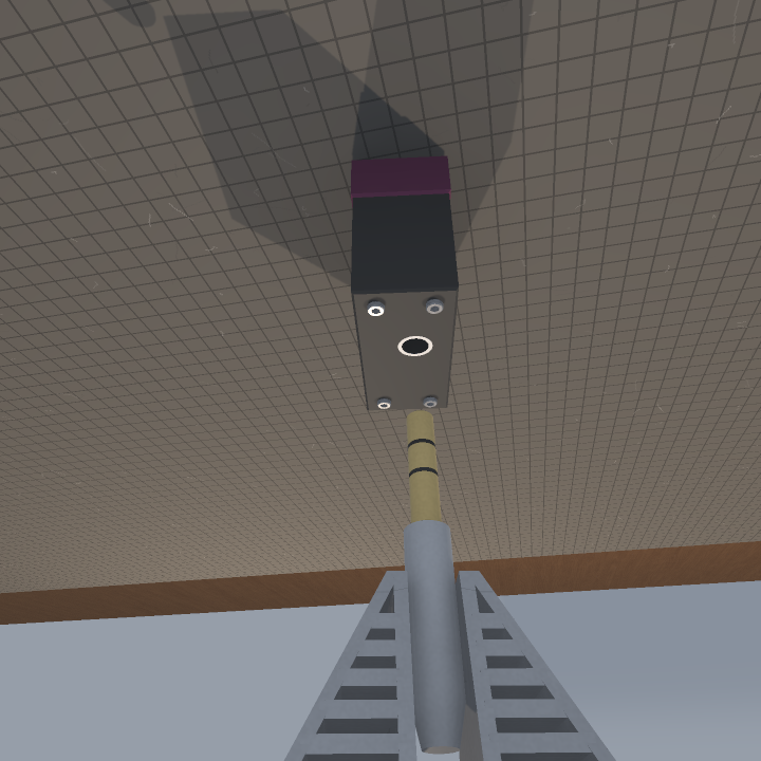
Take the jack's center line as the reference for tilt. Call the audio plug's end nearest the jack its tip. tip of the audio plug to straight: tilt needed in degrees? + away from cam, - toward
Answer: -9.4°
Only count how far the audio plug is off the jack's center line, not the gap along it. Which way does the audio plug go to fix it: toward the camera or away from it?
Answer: Away from the camera, 2.7 mm.
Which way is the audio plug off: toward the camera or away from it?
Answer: Toward the camera, 2.7 mm.
